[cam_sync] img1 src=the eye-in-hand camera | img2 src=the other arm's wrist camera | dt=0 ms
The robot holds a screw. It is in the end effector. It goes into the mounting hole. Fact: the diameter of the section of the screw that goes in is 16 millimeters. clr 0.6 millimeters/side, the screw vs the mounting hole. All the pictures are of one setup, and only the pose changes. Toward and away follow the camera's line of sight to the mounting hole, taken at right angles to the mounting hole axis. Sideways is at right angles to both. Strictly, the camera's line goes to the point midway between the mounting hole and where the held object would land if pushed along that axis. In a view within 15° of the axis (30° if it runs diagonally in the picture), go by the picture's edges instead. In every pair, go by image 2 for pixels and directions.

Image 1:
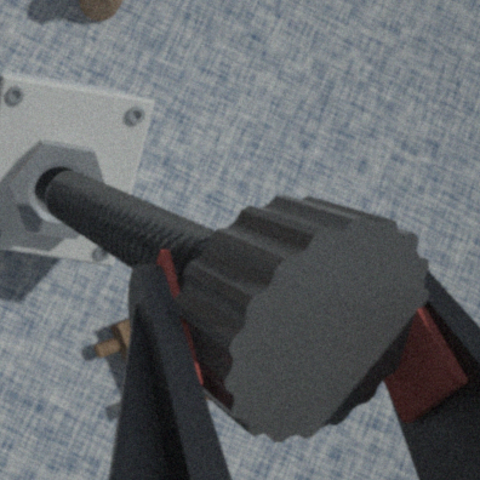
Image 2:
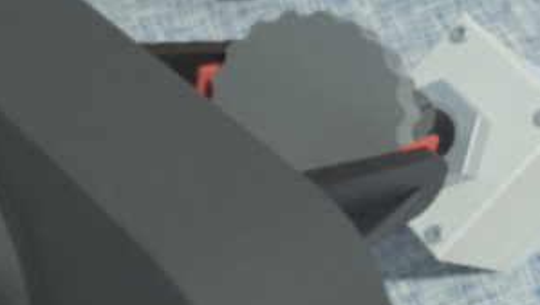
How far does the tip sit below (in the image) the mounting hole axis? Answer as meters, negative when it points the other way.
-0.0027
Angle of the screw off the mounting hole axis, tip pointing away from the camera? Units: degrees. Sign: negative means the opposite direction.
19
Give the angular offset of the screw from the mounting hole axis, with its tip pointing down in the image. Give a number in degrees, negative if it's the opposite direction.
-5
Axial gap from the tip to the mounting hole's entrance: 0.0174 m

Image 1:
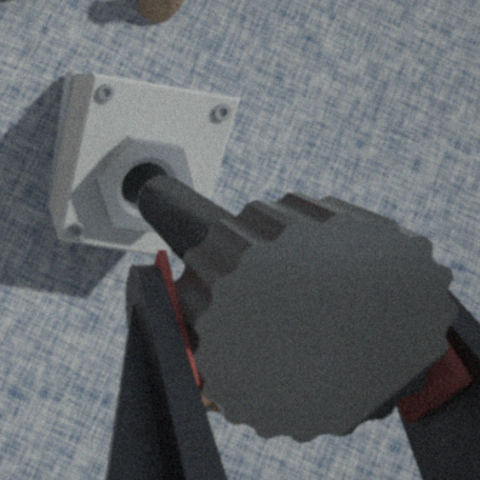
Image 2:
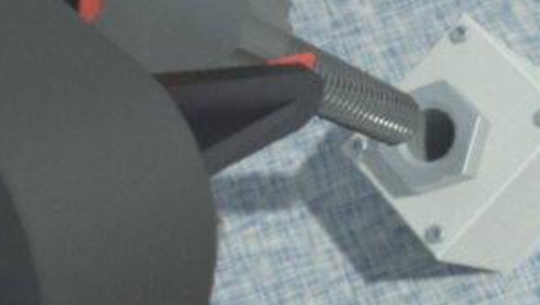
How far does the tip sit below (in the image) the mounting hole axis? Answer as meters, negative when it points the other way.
-0.0002
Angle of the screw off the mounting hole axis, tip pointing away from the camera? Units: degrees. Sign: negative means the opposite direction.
0
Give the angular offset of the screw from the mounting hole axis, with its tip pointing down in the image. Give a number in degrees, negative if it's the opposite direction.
0
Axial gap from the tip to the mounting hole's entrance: 0.0197 m

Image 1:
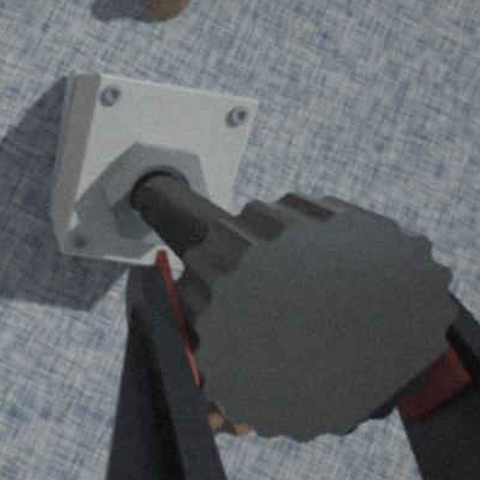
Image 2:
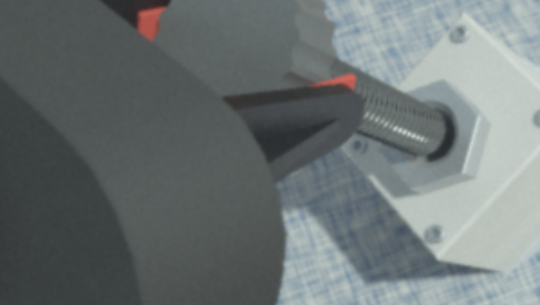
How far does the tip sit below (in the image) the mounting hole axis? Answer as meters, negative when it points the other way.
0.0000
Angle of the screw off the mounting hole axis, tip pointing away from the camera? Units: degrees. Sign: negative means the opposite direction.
0
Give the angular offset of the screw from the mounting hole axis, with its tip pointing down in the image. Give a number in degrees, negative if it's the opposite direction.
0
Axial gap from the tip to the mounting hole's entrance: 0.0034 m

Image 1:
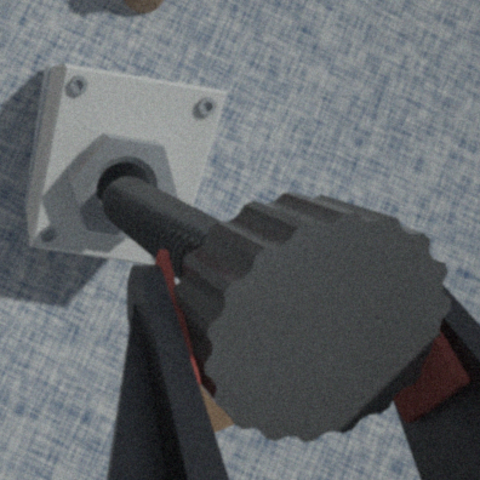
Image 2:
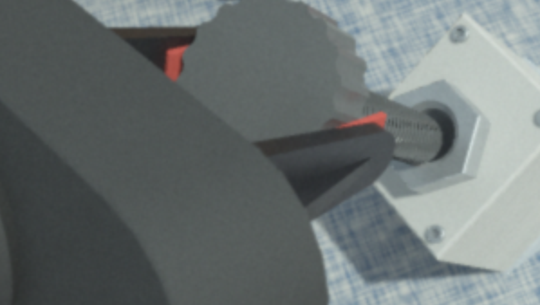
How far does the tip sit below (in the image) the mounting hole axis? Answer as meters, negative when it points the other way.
0.0028
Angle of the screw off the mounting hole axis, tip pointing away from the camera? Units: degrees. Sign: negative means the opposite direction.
7
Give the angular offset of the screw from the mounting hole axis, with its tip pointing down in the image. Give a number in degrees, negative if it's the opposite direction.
-1
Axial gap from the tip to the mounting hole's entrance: 0.0026 m

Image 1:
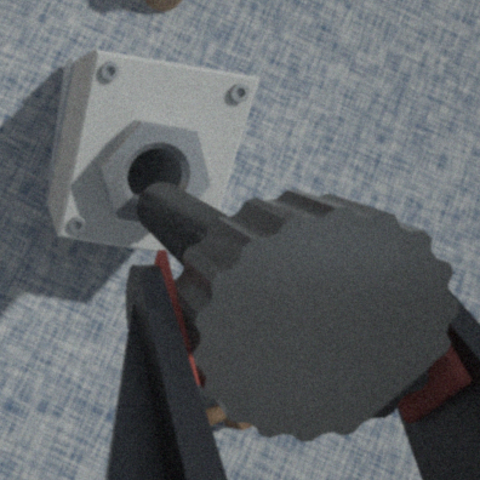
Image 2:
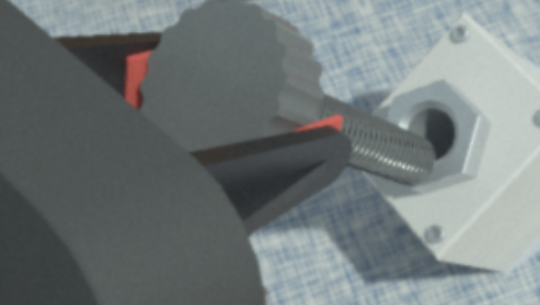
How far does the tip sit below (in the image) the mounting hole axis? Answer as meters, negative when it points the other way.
0.0092
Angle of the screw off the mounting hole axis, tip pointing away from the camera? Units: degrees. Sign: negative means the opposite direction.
0
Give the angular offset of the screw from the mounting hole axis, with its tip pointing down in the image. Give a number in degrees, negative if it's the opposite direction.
0
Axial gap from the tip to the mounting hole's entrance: 0.0012 m
